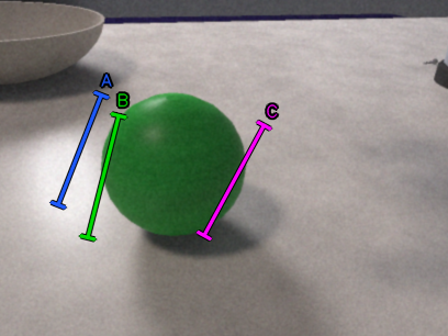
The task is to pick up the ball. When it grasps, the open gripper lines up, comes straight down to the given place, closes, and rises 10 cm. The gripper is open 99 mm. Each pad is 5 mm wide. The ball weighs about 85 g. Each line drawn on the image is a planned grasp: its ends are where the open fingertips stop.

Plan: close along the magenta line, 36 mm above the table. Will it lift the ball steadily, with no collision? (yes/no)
no
